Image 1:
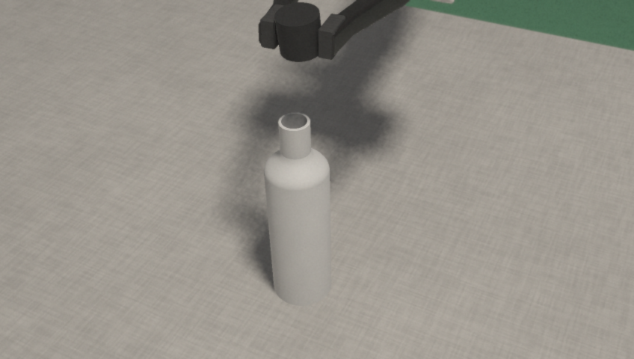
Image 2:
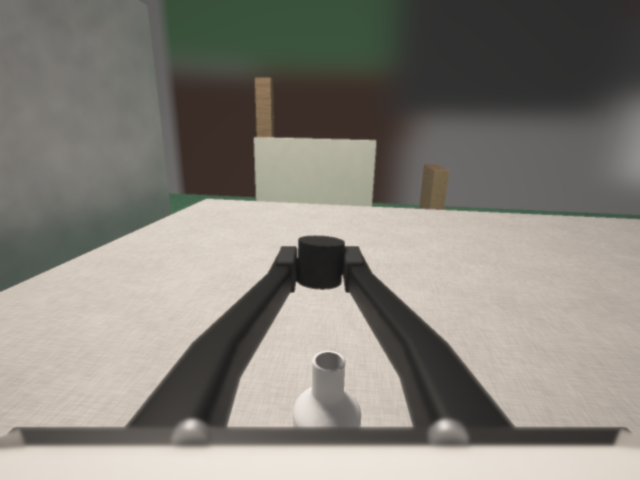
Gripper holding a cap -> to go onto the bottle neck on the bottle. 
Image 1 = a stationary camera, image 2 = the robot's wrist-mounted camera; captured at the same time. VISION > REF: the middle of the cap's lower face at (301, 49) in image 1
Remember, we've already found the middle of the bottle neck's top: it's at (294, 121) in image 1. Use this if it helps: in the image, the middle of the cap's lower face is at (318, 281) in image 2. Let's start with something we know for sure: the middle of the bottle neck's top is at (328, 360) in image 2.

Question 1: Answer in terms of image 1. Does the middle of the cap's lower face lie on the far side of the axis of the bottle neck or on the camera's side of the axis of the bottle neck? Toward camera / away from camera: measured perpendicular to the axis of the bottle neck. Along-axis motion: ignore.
Camera's side
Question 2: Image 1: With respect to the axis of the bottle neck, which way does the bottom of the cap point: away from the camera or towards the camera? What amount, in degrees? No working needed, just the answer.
4 degrees away
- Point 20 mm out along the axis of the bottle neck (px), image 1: (292, 80)
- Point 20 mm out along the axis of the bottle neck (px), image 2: (330, 316)
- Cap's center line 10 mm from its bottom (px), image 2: (320, 255)
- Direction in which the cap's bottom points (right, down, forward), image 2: [-0.07, 0.97, 0.22]
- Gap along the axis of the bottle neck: 34.7 mm
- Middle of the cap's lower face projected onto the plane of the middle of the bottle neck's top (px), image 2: (317, 360)
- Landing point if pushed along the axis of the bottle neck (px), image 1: (304, 123)
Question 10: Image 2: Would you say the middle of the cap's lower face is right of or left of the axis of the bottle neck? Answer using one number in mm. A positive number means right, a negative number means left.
-4.8
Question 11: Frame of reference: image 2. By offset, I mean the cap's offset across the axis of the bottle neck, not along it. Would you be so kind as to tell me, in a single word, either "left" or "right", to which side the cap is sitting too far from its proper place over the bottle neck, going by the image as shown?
left
